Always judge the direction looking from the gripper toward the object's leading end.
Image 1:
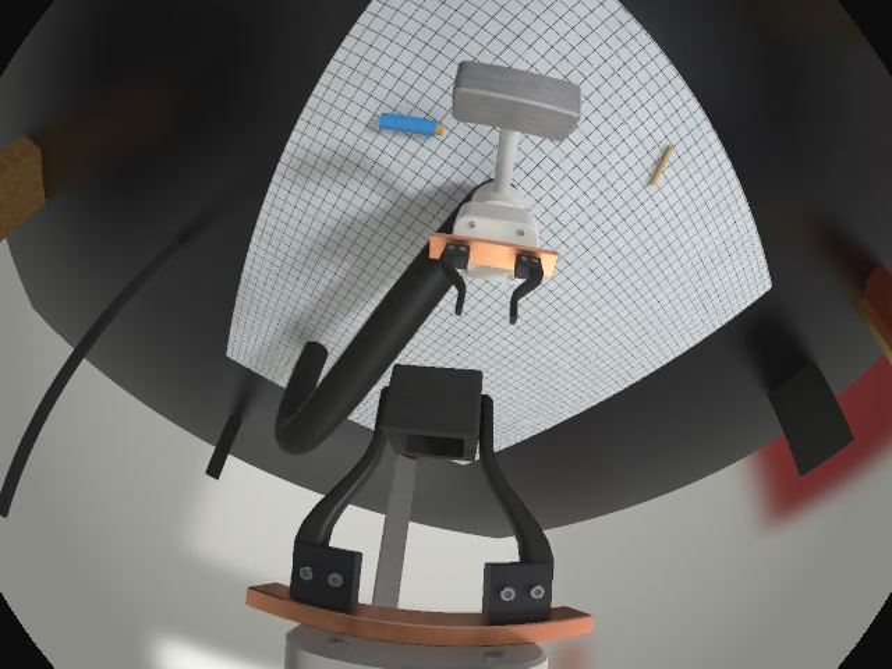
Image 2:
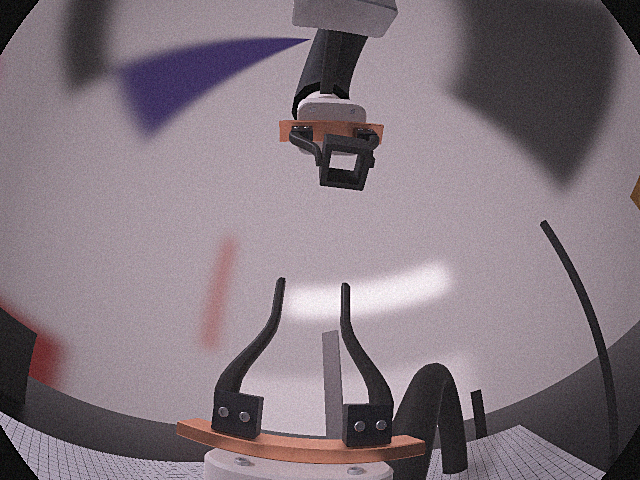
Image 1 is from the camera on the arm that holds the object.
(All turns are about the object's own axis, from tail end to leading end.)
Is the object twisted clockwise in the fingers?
No
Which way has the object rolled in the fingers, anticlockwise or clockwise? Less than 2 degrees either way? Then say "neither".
Anticlockwise
